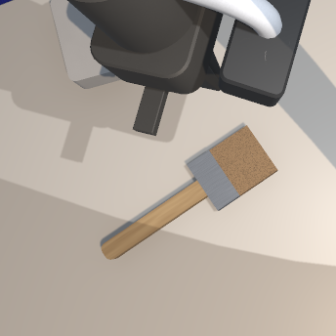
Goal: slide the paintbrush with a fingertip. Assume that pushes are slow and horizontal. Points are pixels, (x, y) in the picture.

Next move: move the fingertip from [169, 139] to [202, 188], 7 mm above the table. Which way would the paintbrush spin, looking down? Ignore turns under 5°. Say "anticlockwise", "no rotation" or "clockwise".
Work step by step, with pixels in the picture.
In the picture, it goes mostly down.
The center of mass is at [203, 188].
The push's line passes through the center of mass.
Pushing down, through the center of mass, slides it with almost no turn.
Answer: no rotation
